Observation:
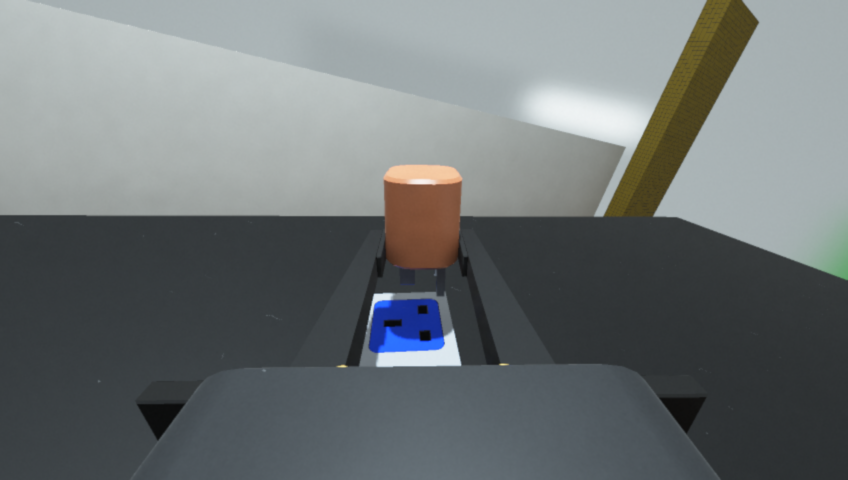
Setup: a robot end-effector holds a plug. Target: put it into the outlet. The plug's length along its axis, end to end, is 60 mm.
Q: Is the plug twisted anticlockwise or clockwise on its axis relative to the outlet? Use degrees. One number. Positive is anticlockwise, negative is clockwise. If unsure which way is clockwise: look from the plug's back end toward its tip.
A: -3

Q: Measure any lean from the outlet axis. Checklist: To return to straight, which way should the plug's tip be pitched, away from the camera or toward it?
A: The tip should be pitched 3° away from the camera.

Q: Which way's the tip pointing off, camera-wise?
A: Toward the camera.

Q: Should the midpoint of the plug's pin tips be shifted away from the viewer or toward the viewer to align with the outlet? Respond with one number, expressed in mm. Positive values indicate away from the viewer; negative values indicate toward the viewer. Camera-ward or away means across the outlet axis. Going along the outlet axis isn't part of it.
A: -6.9

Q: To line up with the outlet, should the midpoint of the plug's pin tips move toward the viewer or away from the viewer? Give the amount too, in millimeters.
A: 6.9 mm toward

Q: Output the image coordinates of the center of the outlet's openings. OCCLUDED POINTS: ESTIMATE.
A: (406, 322)

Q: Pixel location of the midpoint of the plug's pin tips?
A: (421, 283)

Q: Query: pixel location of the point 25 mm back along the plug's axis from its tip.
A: (421, 240)

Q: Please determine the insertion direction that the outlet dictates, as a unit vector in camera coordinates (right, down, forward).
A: [0.00, 0.91, 0.42]

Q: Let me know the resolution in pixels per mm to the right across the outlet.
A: 1.8

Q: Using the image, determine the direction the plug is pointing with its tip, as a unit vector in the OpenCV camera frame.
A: [-0.01, 0.93, 0.37]

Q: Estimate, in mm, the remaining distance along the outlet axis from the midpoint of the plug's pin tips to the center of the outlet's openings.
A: 20.8 mm

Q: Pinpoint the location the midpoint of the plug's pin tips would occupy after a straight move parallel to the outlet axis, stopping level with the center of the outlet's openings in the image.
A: (421, 314)

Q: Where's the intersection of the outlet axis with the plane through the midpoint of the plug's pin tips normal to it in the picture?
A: (405, 290)
